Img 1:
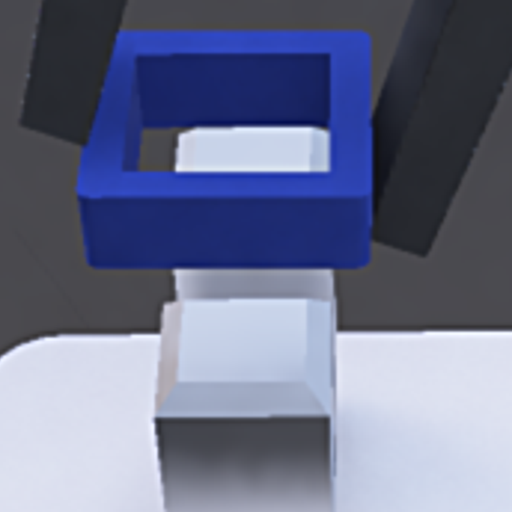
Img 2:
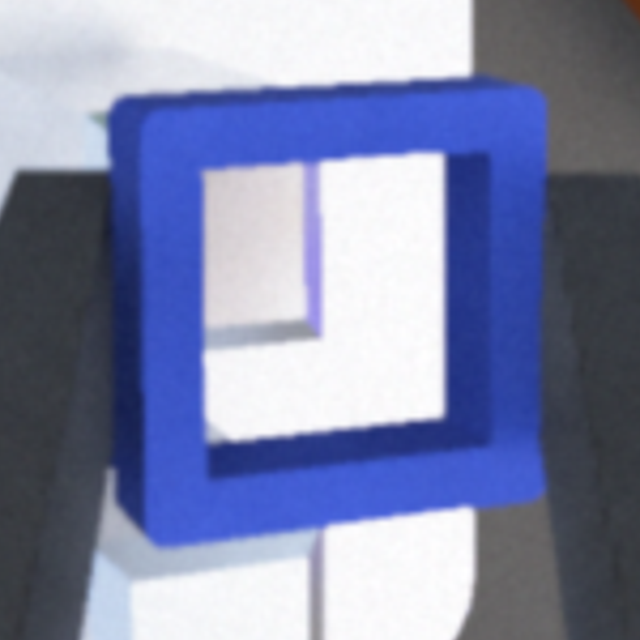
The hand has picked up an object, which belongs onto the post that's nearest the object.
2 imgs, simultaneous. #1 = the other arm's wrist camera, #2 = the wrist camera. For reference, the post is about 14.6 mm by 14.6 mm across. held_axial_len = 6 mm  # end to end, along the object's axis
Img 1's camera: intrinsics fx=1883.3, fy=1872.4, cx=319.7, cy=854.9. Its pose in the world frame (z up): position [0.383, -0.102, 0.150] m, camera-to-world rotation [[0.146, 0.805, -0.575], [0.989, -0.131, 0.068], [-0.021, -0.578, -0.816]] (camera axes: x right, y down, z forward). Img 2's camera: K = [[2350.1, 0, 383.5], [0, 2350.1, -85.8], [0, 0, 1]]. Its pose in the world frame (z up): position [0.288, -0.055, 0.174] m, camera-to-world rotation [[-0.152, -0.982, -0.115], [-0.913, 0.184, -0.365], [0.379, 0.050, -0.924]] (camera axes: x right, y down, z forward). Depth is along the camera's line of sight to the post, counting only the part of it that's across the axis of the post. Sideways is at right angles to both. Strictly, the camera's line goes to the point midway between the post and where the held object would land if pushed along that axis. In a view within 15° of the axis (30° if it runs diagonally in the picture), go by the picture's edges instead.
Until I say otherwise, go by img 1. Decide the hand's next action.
It's lined up and straight, so push it straight on.
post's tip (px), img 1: (243,339)
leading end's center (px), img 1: (233,184)
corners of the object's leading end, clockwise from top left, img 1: (106,105), (369,104), (370,271), (85,271)
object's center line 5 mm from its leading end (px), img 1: (230,127)
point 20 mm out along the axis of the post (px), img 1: (228,128)
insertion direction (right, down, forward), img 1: [0.02, 0.58, 0.82]
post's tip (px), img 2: (217,235)
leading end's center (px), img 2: (307,286)
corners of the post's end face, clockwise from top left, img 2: (127,150), (302,138), (304,317), (129,334)
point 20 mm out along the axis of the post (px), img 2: (342,305)
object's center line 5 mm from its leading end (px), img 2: (341,306)
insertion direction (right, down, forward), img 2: [-0.38, -0.05, 0.92]
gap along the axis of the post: 15.1 mm
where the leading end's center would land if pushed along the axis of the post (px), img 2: (216,235)
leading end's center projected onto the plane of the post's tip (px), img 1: (243,339)
